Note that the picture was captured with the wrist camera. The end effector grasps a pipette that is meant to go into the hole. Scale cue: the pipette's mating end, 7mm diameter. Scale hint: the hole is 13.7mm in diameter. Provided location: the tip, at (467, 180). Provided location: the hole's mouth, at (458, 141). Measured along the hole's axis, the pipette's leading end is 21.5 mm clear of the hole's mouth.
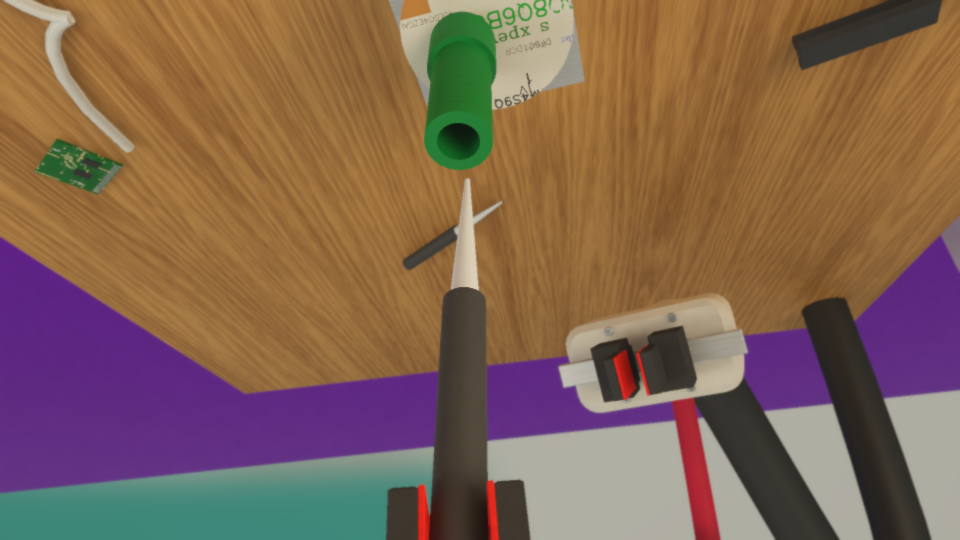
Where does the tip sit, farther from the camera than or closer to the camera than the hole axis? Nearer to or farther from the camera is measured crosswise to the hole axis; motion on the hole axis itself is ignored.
closer

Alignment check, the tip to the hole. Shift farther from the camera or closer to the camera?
farther

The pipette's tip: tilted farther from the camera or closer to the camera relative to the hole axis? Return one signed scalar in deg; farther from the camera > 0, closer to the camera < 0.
0

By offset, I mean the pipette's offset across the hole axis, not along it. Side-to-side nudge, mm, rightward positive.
-3.1 mm

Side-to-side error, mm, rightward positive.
3.1 mm
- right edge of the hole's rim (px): (480, 142)
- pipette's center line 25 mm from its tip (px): (465, 237)
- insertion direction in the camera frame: [0.00, -0.70, 0.71]
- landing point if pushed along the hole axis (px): (468, 139)
